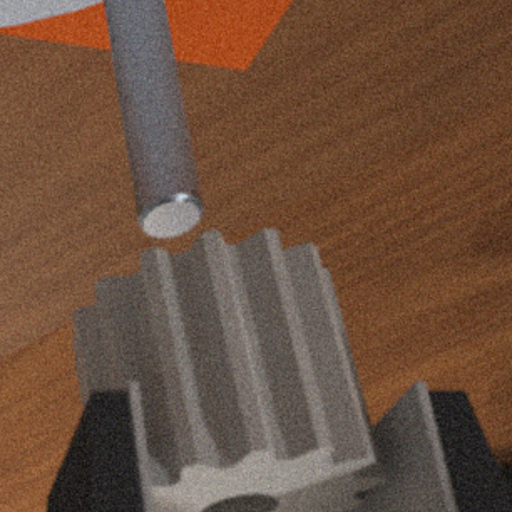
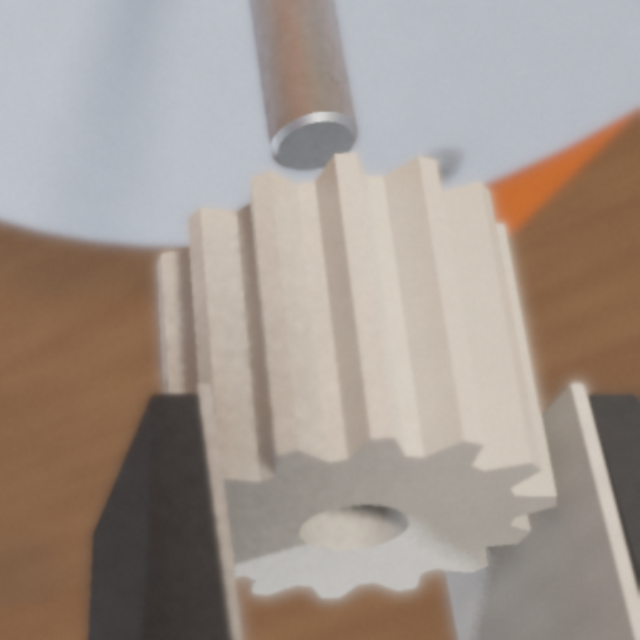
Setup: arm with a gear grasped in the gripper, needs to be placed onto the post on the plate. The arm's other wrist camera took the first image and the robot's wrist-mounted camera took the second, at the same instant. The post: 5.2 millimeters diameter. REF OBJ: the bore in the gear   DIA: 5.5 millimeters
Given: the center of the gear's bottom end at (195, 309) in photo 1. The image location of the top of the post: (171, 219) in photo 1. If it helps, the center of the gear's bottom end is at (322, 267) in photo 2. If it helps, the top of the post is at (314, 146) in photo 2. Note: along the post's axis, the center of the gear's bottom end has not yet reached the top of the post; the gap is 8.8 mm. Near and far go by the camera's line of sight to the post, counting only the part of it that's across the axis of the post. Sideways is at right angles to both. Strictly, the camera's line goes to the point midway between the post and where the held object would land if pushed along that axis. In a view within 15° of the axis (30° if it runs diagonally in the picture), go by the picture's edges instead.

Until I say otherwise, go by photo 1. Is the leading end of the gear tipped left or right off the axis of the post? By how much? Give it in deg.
2° left
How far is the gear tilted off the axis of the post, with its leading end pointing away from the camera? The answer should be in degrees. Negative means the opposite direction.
-1
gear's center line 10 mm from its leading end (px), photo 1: (219, 422)
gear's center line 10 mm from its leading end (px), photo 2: (340, 414)
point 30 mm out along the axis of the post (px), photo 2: (387, 599)
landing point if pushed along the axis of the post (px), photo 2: (304, 148)
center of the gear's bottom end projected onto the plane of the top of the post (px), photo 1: (179, 218)
